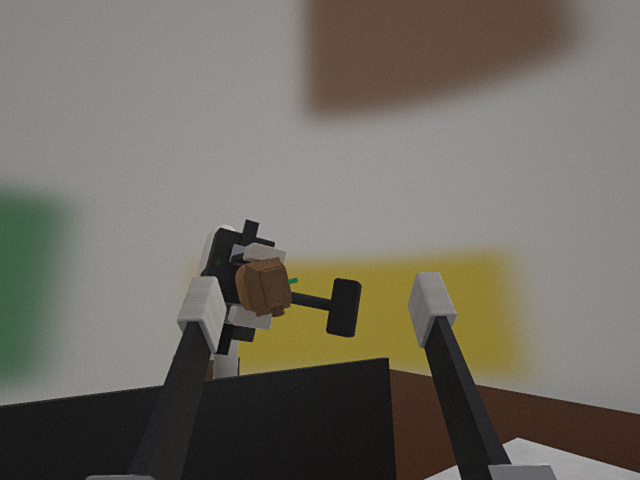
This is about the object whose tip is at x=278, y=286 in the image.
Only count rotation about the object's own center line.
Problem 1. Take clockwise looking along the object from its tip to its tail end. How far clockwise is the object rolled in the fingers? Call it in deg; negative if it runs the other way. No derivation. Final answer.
-26
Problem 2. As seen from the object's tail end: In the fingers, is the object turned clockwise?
yes
